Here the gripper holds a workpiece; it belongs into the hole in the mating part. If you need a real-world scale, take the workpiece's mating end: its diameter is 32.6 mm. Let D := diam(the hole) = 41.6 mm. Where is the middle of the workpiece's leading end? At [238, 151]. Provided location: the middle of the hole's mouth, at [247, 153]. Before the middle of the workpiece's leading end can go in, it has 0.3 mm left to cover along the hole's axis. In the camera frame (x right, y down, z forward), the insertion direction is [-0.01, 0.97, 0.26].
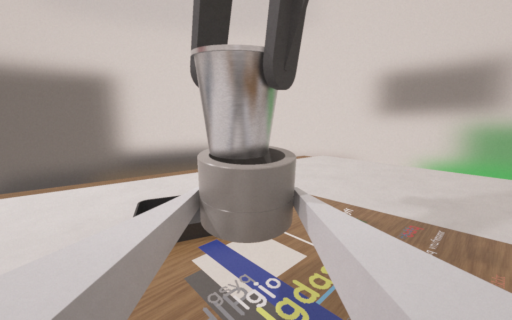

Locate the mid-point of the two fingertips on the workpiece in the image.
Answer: [237, 89]
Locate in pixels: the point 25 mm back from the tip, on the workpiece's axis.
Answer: [238, 106]
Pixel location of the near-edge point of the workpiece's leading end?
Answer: [238, 159]
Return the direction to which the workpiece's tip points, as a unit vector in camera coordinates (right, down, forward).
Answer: [-0.01, 0.97, 0.26]
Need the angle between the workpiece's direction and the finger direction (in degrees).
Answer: 10 degrees
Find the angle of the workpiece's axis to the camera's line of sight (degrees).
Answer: 77 degrees
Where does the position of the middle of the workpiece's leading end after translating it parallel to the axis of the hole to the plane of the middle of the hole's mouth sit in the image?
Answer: [239, 152]
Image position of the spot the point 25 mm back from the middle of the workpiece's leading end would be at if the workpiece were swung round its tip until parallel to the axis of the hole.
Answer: [238, 106]
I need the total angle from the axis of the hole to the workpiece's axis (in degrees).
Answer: 0 degrees
